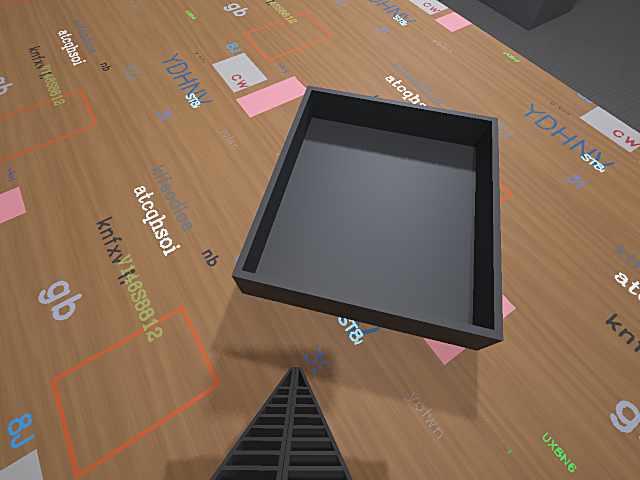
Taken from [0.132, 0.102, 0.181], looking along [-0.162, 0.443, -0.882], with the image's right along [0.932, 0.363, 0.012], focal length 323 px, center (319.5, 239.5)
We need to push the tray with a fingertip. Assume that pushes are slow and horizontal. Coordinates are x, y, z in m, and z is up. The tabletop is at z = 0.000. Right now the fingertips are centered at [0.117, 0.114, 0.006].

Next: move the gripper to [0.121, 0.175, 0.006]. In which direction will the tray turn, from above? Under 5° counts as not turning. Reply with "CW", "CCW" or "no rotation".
no rotation

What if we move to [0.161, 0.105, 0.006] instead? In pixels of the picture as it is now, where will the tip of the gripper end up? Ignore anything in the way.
[375, 432]

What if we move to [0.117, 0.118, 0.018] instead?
[298, 364]

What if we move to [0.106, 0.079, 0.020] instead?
[237, 446]

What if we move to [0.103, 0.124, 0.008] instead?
[277, 345]
